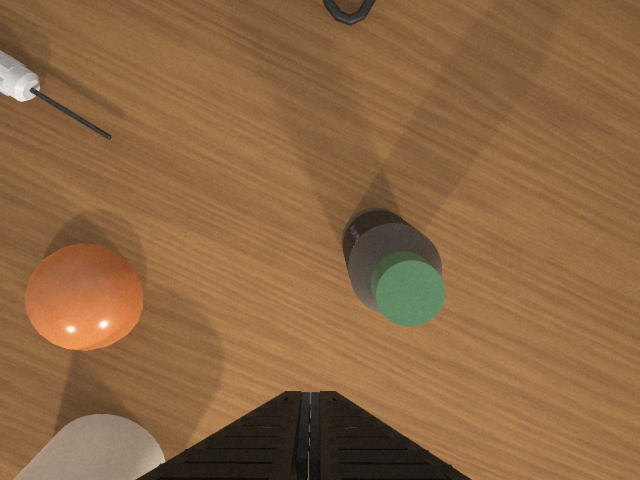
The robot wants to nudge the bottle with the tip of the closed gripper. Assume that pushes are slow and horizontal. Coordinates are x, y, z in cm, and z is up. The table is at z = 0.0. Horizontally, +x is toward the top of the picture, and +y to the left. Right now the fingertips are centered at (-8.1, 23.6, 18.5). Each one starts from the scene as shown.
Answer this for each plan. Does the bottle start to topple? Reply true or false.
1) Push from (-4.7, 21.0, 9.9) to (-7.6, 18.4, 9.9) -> true
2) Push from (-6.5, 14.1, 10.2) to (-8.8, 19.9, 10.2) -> true
